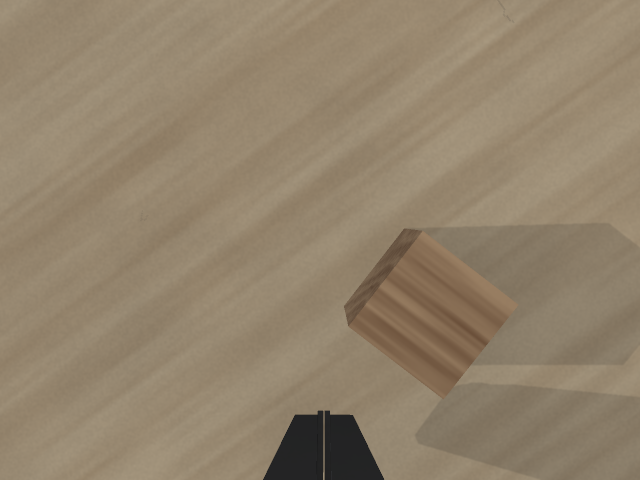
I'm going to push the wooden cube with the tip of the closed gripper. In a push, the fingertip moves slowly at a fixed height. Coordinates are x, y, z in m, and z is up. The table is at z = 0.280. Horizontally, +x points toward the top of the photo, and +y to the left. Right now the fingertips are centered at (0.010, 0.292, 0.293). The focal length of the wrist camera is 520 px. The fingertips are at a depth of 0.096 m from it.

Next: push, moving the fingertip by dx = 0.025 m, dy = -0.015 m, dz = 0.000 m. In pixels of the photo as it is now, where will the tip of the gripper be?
(404, 302)

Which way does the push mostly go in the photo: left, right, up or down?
up

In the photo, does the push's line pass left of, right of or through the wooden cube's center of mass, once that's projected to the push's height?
Left of it

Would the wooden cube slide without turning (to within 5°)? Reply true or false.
false
